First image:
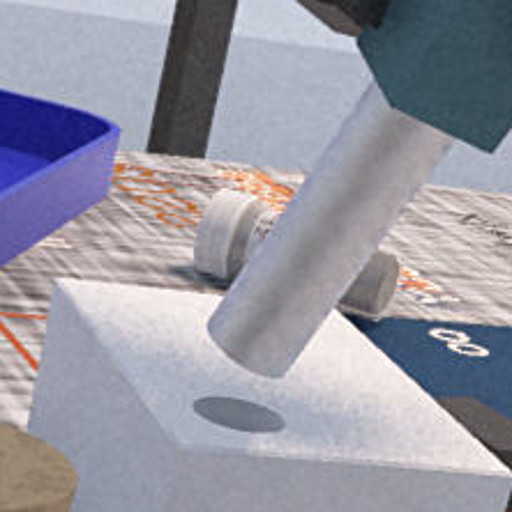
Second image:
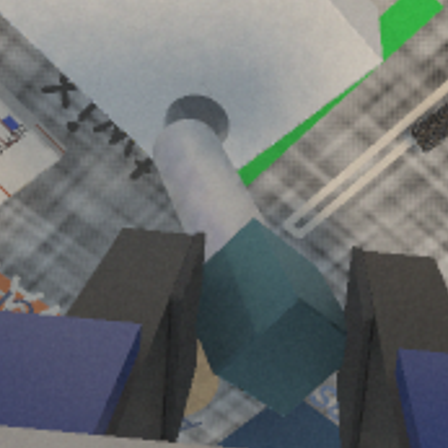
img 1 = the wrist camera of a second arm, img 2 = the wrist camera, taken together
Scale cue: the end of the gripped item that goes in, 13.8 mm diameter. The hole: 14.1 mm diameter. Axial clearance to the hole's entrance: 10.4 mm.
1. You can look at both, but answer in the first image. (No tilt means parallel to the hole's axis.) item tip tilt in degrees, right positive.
-20

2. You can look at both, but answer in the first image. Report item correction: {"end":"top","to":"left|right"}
{"end":"top","to":"left"}

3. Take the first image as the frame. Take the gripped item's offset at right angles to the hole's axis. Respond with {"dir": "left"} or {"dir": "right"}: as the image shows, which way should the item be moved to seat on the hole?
{"dir": "right"}

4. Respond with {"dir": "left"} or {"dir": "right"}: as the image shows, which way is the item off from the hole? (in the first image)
{"dir": "left"}

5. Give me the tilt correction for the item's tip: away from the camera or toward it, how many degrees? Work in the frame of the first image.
Toward the camera, 9°

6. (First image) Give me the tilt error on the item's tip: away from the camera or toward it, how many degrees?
Away from the camera, 9°
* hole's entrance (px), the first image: x=239, y=414
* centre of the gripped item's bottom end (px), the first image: x=247, y=346
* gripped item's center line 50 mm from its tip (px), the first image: x=448, y=60
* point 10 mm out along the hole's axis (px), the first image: x=254, y=350
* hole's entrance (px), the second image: x=196, y=124
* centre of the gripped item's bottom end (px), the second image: x=185, y=149
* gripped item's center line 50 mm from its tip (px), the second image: x=260, y=298
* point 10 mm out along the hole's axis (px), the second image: x=190, y=146
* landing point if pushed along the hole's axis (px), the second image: x=192, y=125
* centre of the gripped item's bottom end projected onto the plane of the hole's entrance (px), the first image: x=231, y=412
